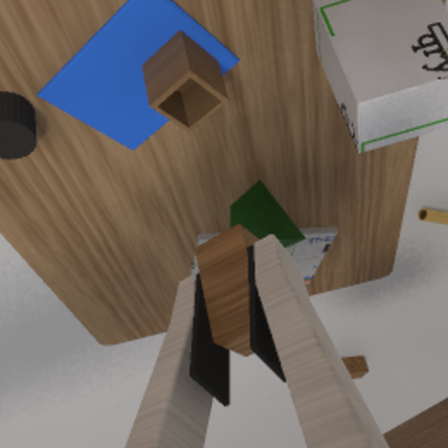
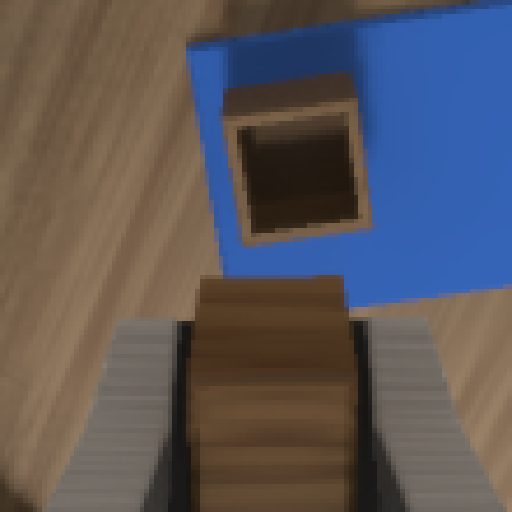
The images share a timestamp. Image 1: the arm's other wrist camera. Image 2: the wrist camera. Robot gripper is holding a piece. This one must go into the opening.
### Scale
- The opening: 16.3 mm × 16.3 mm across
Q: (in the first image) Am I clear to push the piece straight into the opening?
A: No. Roll the piece 7.9° counterclockwise, as seen from its tail end. Move the piece 2.3 mm left and 4.7 mm farther from the camera. Then push it straight in.
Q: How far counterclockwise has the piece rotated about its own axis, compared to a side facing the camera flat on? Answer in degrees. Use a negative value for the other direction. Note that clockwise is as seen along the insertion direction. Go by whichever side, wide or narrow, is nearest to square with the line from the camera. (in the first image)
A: 25.0
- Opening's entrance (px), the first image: [189, 104]
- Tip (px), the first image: [230, 244]
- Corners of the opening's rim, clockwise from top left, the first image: [157, 106], [190, 77], [221, 101], [189, 128]
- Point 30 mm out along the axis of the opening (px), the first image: [204, 168]
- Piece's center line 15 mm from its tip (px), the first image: [241, 288]
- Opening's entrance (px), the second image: [298, 174]
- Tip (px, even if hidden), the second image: [272, 340]
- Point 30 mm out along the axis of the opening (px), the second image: [302, 229]
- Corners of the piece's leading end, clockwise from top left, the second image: [209, 282], [333, 281], [333, 396], [212, 397]
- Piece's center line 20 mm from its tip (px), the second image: [272, 408]
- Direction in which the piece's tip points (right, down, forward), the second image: [0.00, -0.36, 0.93]
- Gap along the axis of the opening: 63.9 mm
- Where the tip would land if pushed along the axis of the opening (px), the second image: [271, 195]
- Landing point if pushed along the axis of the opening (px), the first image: [193, 92]
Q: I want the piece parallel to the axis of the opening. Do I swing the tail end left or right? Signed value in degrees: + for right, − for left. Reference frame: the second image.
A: 0.0
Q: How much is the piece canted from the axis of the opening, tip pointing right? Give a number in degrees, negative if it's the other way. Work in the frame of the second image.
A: 0.0
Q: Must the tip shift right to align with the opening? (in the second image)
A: Yes
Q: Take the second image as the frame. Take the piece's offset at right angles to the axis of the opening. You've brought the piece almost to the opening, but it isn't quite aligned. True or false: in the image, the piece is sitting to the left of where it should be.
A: True
